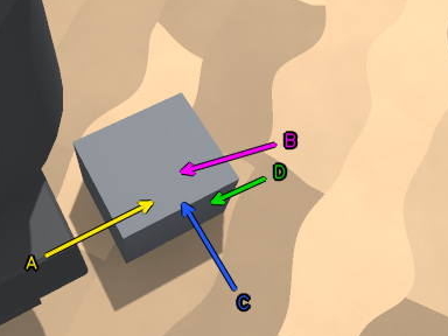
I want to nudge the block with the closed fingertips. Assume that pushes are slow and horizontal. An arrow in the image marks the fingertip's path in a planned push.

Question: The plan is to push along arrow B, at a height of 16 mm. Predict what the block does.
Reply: It slides along with almost no turn.
